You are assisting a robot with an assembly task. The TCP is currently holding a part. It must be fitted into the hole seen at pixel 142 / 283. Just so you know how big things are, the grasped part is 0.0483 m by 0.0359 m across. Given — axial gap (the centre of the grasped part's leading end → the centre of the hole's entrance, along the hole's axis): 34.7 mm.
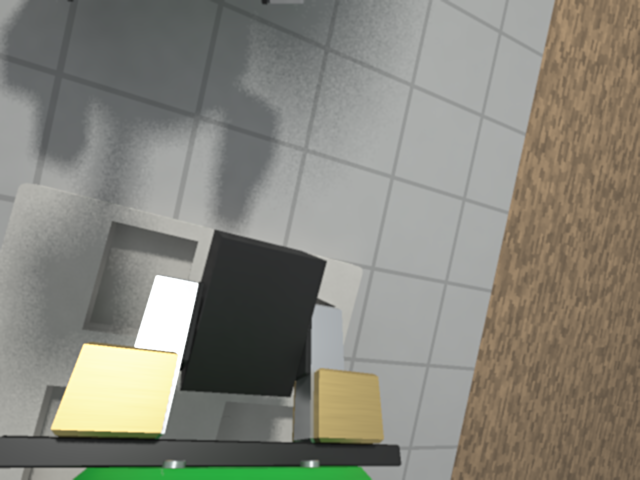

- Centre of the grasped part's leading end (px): x=244, y=299
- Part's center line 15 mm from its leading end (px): x=251, y=310
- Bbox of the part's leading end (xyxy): [181, 229, 301, 362]
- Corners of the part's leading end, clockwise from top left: x=214, y=229, x=301, y=250, x=271, y=362, x=181, y=352
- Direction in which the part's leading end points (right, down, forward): [-0.37, -0.10, 0.92]
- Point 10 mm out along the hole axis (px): x=139, y=288
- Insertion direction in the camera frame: [-0.34, -0.08, 0.94]
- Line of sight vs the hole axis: 14°
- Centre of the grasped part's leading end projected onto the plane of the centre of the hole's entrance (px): x=235, y=281
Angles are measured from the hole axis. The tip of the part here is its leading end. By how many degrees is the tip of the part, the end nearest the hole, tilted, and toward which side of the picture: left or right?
2° to the left
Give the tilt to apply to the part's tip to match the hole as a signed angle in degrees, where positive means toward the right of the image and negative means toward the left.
+2°
